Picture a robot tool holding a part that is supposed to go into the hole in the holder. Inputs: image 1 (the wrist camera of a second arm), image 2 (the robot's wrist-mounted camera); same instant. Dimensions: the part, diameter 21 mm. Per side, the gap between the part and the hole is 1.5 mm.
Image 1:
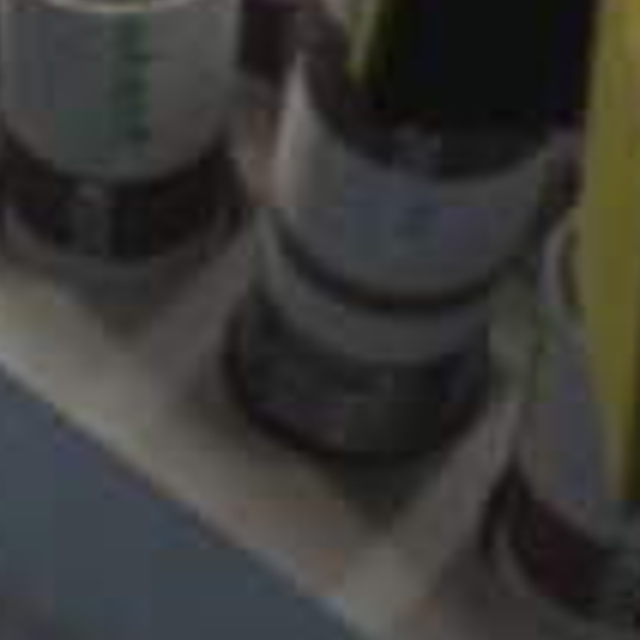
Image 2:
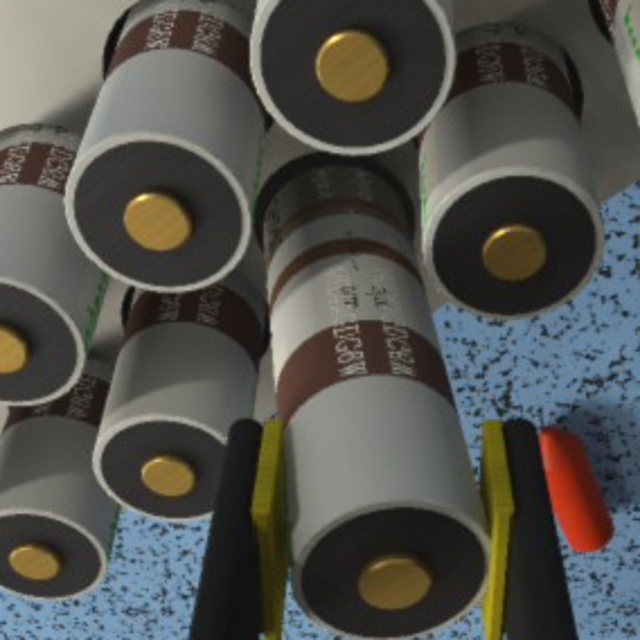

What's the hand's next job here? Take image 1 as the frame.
Tilt the part's rear end 5° to the left and 5° further from the camera, pivoting on its tip. Then push it straight in.
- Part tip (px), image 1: [356, 349]
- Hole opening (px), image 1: [356, 358]
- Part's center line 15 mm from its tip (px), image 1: [383, 251]
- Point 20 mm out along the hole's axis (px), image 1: [373, 205]
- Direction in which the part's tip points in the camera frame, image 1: [-0.10, 0.61, 0.79]
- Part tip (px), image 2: [335, 230]
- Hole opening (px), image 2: [334, 224]
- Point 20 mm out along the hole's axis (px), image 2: [329, 306]
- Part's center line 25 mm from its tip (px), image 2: [351, 326]
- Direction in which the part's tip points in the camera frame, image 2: [-0.12, -0.66, 0.74]
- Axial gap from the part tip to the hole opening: 1 mm
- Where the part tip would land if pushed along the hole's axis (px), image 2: [335, 225]
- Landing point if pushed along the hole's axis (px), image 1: [355, 359]

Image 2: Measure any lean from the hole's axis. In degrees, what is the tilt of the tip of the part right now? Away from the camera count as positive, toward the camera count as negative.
+4°

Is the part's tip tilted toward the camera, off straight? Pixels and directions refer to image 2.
No.
